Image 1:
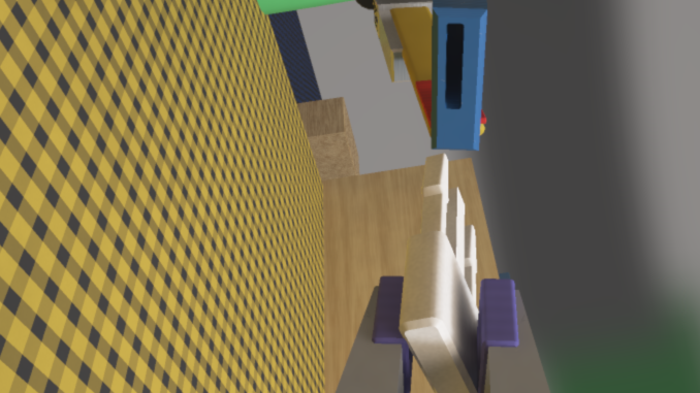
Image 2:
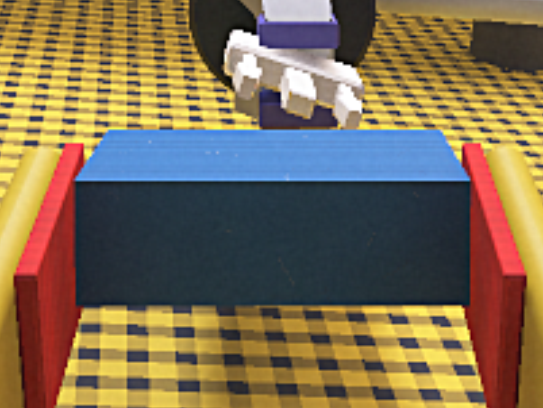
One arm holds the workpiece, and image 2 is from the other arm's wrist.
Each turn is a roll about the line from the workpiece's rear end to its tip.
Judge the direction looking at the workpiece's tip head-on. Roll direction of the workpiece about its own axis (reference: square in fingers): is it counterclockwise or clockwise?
Clockwise
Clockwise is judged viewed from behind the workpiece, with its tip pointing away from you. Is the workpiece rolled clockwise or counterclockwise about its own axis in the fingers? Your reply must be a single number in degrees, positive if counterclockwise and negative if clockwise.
18
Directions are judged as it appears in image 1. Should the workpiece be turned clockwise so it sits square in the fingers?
Yes
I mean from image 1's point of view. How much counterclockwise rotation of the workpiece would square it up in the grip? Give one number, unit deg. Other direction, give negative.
-18
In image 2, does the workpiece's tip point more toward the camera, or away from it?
Toward
